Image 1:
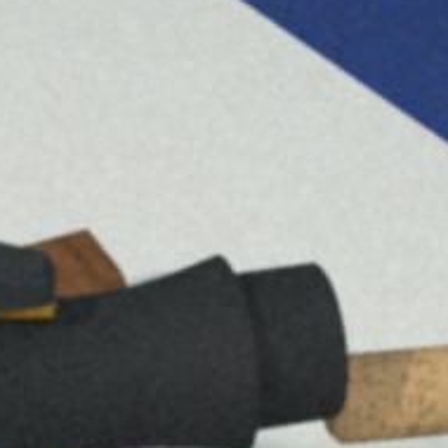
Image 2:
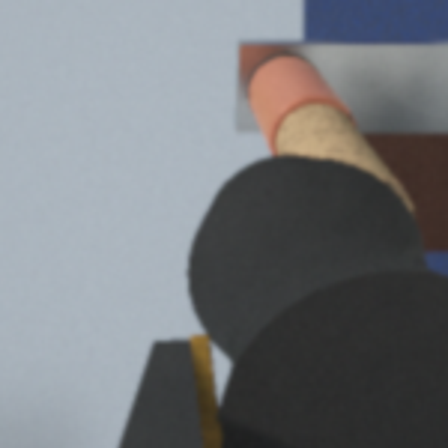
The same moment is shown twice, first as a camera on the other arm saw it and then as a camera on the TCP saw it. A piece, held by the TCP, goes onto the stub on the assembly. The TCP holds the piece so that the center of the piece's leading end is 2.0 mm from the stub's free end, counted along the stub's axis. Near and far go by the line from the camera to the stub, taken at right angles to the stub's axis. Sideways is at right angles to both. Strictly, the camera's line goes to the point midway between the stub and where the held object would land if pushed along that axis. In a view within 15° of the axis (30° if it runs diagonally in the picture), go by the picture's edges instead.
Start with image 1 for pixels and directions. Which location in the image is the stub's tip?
(327, 400)
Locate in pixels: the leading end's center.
(323, 340)
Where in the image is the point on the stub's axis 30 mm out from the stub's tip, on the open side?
(172, 414)
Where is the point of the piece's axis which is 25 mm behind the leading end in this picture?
(191, 360)
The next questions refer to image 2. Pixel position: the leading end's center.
(287, 235)
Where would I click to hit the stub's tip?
(367, 227)
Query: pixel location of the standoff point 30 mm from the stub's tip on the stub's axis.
(418, 310)
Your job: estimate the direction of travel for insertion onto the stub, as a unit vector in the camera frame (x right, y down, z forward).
[0.00, -0.32, 0.95]
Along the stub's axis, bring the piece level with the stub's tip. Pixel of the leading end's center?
(285, 231)
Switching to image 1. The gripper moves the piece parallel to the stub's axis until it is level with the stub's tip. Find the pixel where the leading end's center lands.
(333, 339)
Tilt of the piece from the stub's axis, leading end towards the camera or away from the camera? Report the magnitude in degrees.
4° away
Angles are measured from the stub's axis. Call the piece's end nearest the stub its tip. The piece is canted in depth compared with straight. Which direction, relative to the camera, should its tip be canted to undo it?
Toward the camera
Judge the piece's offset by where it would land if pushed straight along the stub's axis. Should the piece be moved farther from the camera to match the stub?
Yes
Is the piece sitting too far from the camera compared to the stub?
No
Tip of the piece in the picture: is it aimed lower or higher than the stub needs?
higher
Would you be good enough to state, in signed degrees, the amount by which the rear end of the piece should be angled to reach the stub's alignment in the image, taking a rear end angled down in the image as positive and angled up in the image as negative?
-4°
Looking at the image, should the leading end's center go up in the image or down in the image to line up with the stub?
Down
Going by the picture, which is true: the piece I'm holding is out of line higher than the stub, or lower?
higher
